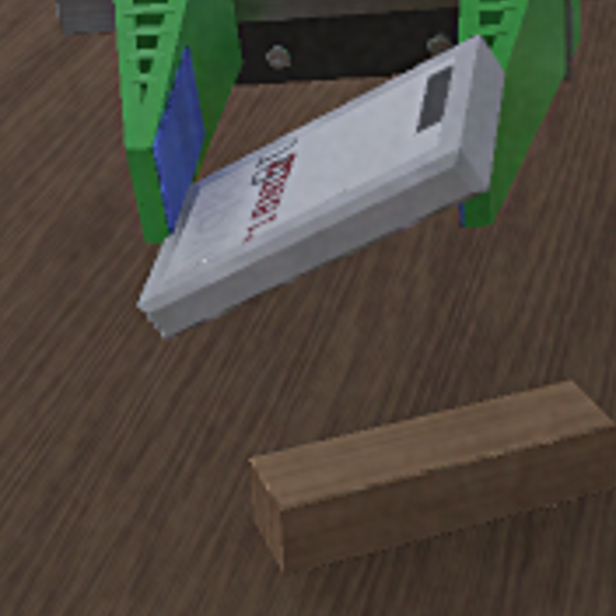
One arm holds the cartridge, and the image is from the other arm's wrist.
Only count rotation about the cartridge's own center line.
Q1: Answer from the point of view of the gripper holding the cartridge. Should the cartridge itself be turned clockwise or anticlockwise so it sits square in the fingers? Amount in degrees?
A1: anticlockwise, 27.6°
